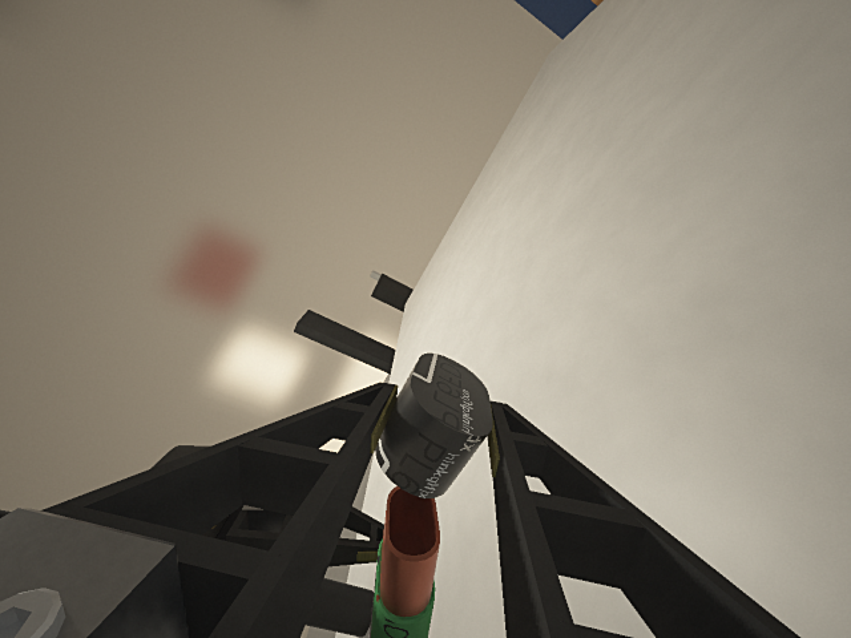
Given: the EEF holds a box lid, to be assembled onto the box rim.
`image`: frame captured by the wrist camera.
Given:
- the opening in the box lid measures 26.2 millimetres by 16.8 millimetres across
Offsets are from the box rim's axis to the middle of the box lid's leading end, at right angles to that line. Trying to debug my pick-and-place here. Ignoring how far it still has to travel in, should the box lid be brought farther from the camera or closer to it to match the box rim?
Farther
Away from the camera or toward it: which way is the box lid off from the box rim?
toward
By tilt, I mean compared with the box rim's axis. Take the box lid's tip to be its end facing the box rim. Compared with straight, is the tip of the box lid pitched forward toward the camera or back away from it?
The tip is pitched back away from the camera.
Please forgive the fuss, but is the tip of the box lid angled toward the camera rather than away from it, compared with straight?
No
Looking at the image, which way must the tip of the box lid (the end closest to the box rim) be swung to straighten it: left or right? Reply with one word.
right
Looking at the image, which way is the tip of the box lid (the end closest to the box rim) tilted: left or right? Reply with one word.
left
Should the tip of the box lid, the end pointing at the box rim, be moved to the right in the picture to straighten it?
Yes
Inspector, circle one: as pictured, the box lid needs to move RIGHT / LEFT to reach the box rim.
Right
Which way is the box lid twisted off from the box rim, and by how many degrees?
Clockwise, 13°
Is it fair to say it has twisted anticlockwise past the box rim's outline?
No
